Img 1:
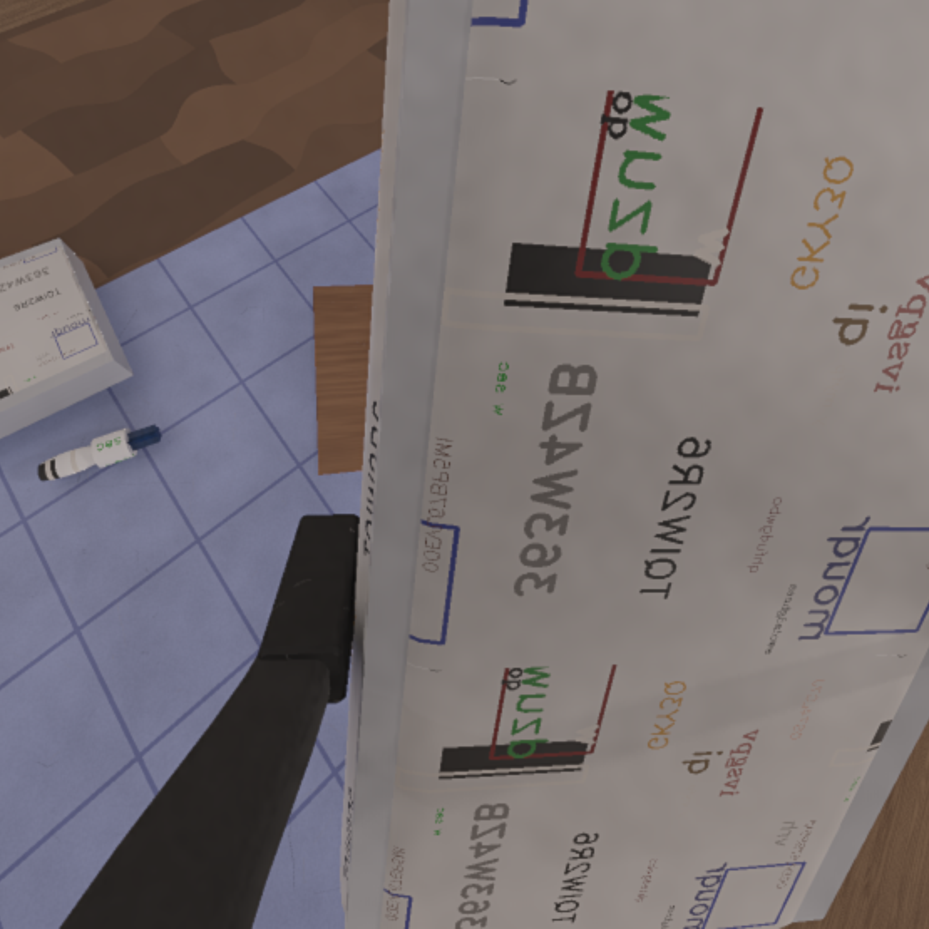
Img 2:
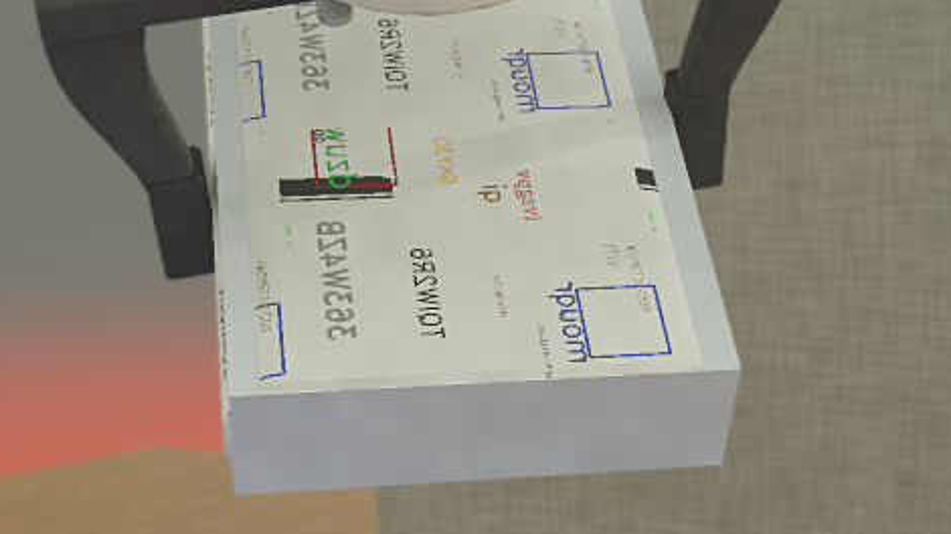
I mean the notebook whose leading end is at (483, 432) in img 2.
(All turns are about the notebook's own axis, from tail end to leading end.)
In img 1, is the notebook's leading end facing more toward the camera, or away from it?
away
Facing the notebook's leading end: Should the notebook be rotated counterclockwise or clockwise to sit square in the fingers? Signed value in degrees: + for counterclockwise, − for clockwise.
+5
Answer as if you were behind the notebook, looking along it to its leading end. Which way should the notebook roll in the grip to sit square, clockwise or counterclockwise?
clockwise
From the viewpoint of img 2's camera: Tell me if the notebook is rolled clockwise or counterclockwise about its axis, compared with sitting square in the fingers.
clockwise
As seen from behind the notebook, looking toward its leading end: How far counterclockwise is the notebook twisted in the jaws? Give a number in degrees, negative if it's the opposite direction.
+5
